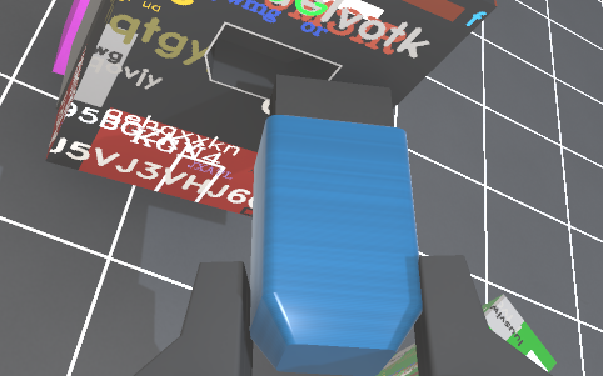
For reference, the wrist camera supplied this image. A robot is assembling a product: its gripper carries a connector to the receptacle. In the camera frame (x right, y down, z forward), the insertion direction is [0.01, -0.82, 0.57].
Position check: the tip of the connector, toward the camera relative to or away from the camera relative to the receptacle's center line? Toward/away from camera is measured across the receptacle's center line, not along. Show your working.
Tip at (326, 103), receptacle at (266, 70)
Gap along the axis ≈ 0.5 mm
Pushed straight in, it lands at (326, 100)
Its miss has a component of 29.3 px away from the camera
Scale that way ≈ 3.68 px/mm
Offset = 29.3 / 3.68 = 8.0 mm
=> away
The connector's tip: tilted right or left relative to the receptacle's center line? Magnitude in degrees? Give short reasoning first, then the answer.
Tip at (326, 103)
30 mm back along its center line: (331, 251)
If it were straight, that would be at (327, 251)
The difference has a component of 3.6 px right
At about 6.34 px/mm, that's 3.6 / 6.34 = 0.6 mm
Its back end leans asin(0.6 / 30) = 1° that way, so its tip points left
=> left, 1°
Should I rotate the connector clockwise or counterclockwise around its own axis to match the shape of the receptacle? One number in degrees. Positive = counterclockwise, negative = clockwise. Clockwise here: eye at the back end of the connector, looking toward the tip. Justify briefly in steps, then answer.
Across its tip, its midline runs from (270, 96) to (380, 109)
Matched to the receptacle, that would run from (275, 86) to (373, 118)
So it's rolled about 17° counterclockwise
=> -17
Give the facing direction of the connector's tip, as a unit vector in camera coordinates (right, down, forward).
[-0.01, -0.83, 0.56]
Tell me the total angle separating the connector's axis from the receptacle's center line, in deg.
1°
